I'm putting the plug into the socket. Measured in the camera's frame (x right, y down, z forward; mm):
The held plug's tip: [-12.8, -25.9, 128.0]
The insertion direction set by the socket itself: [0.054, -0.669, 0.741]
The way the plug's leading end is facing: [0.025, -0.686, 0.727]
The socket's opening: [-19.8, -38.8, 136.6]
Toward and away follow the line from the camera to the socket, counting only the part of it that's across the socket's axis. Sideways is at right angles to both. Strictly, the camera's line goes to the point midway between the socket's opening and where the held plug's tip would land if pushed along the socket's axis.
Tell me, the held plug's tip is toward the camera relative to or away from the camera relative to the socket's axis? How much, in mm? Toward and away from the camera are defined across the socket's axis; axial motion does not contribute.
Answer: Away, 0.9 mm
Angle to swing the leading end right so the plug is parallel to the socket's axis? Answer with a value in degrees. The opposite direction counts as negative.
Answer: +2.0
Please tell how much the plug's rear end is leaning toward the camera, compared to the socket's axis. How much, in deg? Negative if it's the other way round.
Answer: -0.6
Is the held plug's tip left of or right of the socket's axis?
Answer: Right
